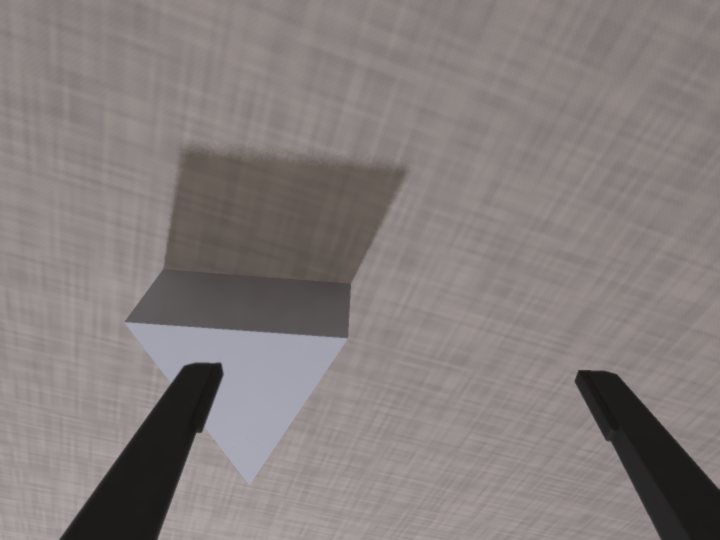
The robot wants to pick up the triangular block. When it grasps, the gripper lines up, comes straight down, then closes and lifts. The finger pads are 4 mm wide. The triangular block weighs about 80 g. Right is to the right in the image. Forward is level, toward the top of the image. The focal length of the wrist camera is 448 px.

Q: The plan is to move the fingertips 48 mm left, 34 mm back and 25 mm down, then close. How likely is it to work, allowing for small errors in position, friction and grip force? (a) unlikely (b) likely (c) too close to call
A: c

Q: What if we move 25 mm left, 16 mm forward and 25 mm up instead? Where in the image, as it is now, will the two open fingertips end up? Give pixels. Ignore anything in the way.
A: (42, 399) and (517, 409)

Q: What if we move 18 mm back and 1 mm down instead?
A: (234, 414) and (558, 421)

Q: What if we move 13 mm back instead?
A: (230, 403) and (563, 409)

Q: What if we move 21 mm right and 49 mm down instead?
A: (321, 267) and (579, 272)

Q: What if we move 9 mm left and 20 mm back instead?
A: (203, 420) and (525, 427)

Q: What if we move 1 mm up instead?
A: (221, 371) and (577, 378)

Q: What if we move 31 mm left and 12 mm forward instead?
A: (86, 331) and (457, 338)
